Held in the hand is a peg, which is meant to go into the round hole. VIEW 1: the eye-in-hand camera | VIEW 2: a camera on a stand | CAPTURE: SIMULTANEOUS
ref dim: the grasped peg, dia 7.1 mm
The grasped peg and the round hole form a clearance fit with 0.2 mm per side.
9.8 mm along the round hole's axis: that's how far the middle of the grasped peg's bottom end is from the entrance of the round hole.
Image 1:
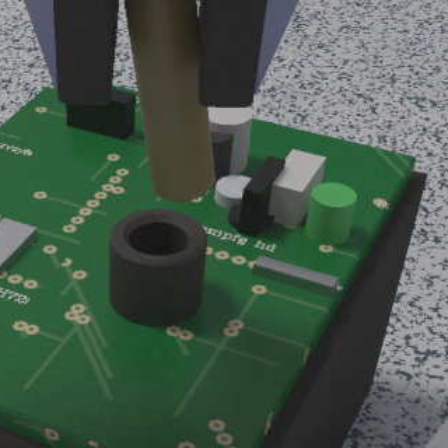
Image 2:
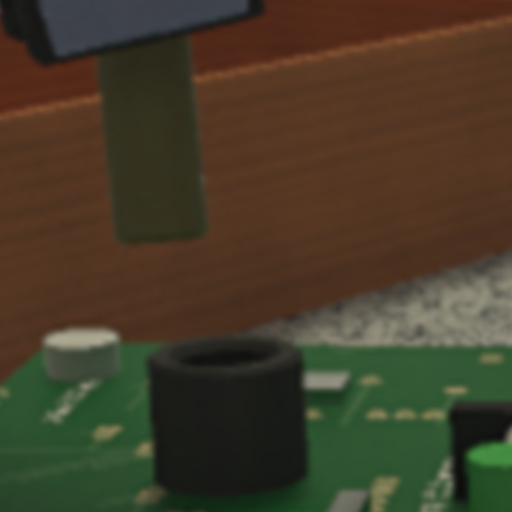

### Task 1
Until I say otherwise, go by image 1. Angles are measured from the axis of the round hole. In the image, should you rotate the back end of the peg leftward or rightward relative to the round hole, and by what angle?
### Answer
Rightward, 10°
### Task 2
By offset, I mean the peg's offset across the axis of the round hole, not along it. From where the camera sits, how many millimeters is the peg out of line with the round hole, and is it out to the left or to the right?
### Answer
2.7 mm, to the right
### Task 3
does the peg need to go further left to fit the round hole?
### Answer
yes
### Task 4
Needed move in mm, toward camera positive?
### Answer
-4.6 mm
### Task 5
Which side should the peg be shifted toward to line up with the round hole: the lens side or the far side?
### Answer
the far side
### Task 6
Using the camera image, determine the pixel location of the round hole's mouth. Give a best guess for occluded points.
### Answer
(158, 234)
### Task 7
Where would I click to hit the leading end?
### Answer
(184, 187)
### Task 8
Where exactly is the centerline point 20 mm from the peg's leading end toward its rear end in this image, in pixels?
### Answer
(162, 16)
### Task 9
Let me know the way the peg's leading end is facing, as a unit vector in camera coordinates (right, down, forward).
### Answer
[0.19, 0.71, 0.68]
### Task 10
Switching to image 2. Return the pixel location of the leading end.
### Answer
(162, 241)
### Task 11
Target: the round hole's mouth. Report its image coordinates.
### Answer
(224, 352)
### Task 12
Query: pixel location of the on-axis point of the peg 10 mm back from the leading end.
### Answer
(149, 108)
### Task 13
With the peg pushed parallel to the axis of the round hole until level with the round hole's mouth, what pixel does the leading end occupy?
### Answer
(171, 366)
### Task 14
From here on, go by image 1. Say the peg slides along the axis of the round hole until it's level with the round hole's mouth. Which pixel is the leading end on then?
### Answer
(179, 257)
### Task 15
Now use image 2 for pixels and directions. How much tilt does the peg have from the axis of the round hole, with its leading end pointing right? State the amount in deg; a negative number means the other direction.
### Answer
2
